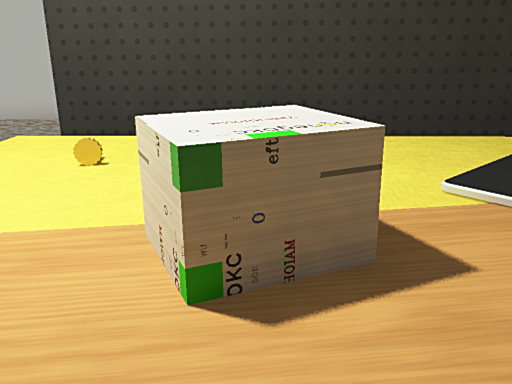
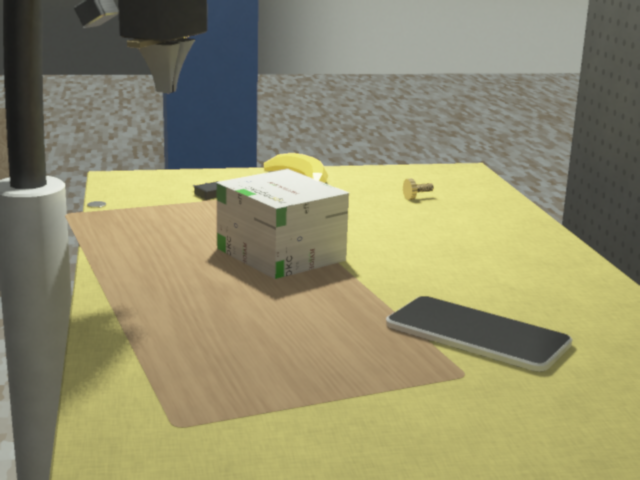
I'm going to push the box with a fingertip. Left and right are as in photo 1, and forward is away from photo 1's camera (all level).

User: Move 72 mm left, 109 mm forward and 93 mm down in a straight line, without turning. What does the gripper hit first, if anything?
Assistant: Nothing
